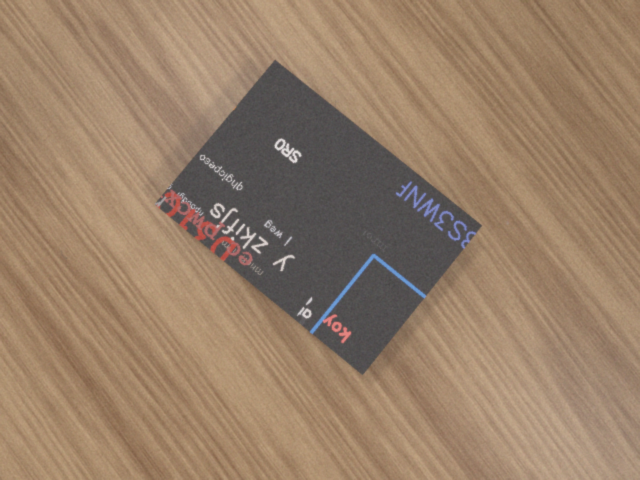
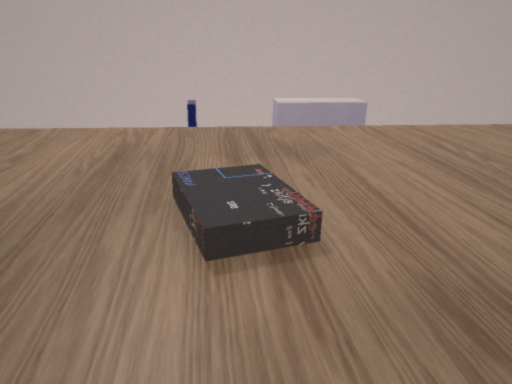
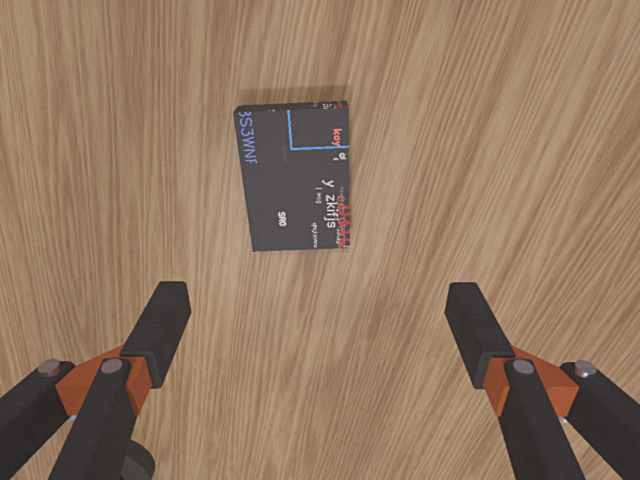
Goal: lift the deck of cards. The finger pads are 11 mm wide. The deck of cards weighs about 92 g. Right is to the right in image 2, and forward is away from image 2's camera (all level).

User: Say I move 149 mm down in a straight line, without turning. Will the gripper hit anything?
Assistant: Yes.
